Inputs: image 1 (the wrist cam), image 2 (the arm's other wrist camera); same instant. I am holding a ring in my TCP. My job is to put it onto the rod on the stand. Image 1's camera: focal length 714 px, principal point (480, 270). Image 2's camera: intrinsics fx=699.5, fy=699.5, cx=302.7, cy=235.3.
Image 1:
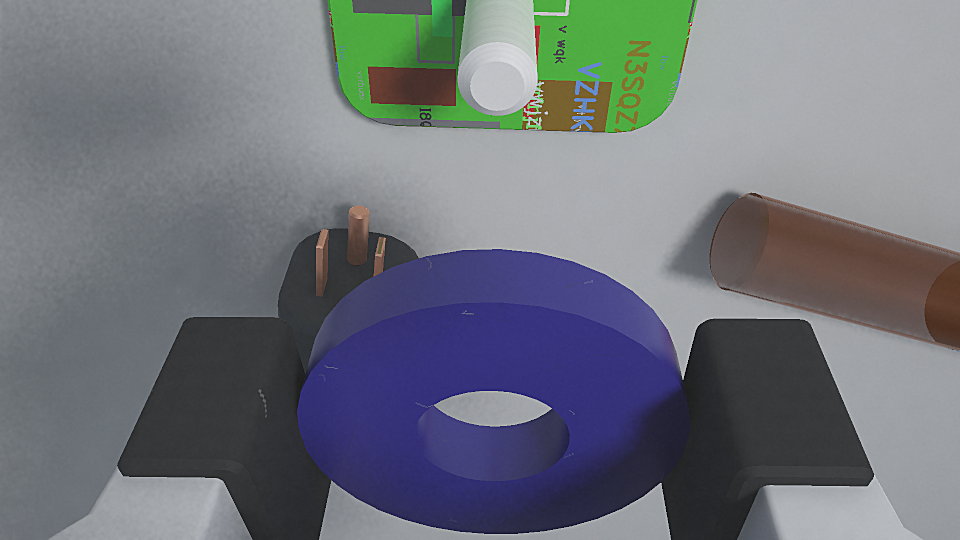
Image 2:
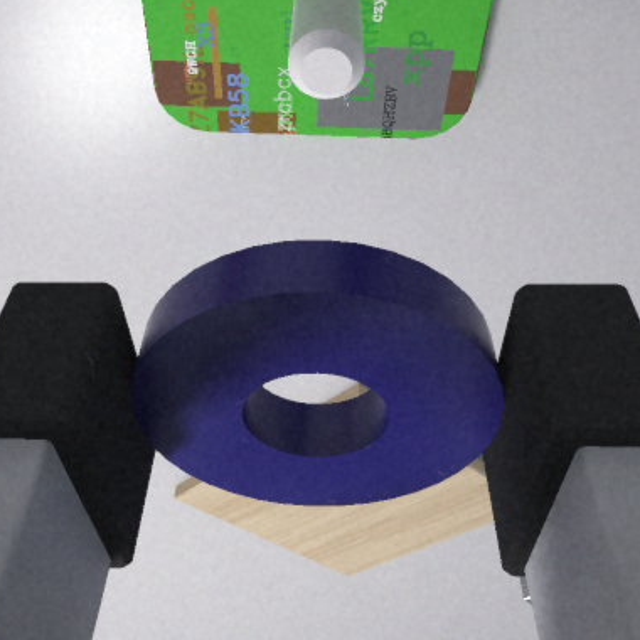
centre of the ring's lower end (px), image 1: (493, 383)
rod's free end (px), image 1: (497, 86)
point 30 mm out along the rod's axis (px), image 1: (493, 210)
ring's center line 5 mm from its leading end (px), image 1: (492, 429)
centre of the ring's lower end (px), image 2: (316, 364)
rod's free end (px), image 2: (326, 71)
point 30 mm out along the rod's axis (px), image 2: (324, 194)
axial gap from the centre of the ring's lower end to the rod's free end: 55.7 mm
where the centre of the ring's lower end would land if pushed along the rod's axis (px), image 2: (323, 71)
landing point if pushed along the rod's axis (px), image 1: (500, 86)
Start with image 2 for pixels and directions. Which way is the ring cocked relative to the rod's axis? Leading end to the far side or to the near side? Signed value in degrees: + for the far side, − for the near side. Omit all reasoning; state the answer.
0
